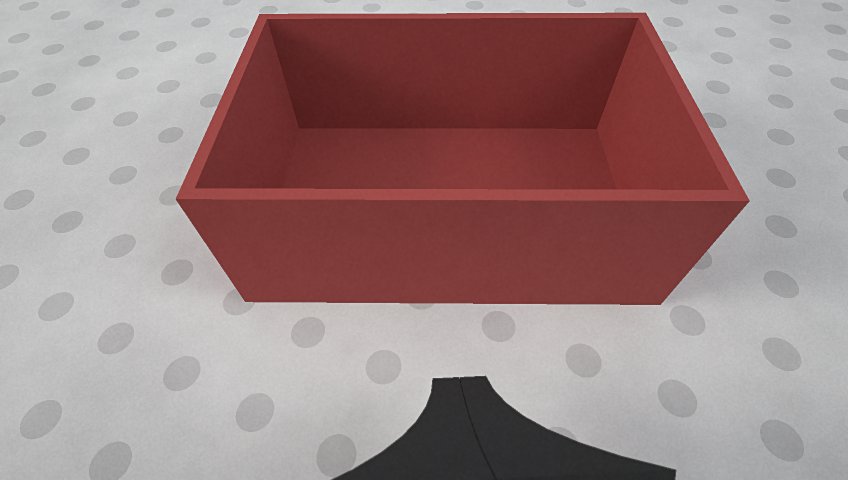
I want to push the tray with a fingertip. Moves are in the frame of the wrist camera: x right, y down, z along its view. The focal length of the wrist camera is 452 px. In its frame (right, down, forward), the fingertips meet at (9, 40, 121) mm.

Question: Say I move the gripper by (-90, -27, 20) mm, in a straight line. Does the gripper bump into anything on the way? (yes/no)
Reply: no

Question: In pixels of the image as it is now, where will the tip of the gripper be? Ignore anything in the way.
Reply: (165, 280)

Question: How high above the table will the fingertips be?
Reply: 30 mm

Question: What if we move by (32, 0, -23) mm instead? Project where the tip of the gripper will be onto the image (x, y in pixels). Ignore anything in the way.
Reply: (615, 426)
